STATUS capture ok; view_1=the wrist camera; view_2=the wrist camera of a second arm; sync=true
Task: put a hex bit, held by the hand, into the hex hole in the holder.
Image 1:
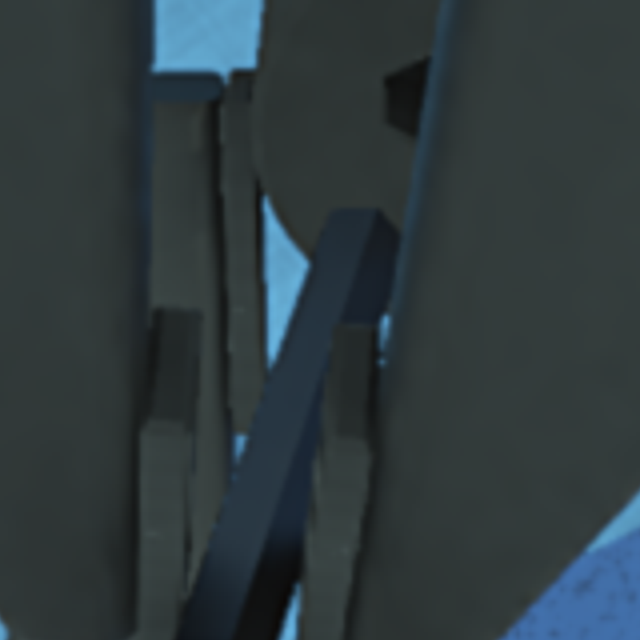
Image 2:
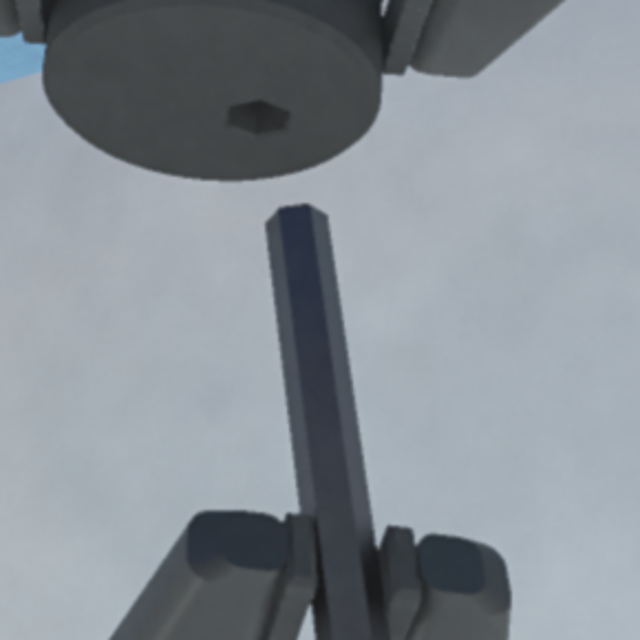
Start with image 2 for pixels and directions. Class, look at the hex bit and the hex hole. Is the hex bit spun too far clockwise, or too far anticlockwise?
clockwise
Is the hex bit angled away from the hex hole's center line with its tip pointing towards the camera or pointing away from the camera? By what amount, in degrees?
towards, 1°
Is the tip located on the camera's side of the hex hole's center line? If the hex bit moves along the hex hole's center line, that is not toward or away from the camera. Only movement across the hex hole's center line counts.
yes
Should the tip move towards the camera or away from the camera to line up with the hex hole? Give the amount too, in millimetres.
away, 2.1 mm
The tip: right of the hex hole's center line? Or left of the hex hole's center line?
right
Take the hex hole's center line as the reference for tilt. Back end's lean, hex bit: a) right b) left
a
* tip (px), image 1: (362, 240)
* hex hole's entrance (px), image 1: (430, 104)
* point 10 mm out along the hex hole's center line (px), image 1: (427, 198)
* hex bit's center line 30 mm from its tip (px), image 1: (248, 574)
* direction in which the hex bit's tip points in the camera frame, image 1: [0.21, -0.70, 0.68]
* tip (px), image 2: (295, 215)
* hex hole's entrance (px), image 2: (257, 120)
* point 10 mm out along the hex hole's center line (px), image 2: (251, 215)
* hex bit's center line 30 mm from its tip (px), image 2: (342, 562)
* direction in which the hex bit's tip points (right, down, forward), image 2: [-0.09, -0.84, 0.54]
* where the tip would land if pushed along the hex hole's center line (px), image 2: (300, 110)
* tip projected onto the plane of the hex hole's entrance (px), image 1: (368, 137)
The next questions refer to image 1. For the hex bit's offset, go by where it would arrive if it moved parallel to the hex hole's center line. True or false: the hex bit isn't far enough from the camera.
False
